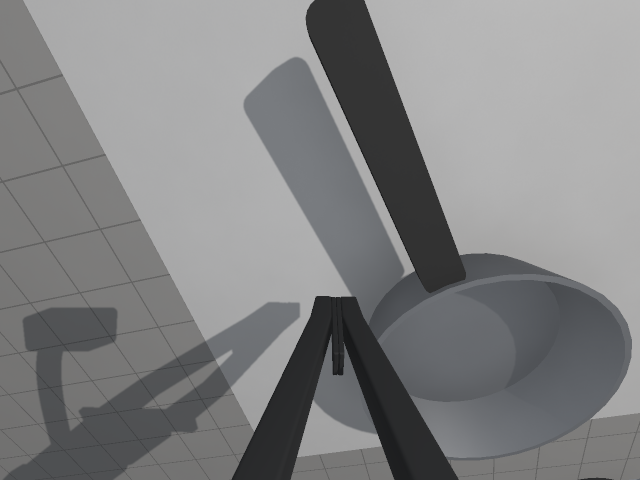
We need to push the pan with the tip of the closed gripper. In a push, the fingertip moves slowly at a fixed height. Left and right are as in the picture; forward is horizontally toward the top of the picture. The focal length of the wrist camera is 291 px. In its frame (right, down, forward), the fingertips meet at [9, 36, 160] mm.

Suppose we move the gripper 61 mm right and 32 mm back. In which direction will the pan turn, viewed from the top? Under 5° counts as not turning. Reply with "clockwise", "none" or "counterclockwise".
none

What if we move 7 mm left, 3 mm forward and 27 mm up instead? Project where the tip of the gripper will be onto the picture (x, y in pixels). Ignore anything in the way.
[322, 338]

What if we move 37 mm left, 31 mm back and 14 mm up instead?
[267, 367]

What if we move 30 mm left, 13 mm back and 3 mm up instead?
[280, 328]

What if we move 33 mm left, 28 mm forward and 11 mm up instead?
[268, 272]
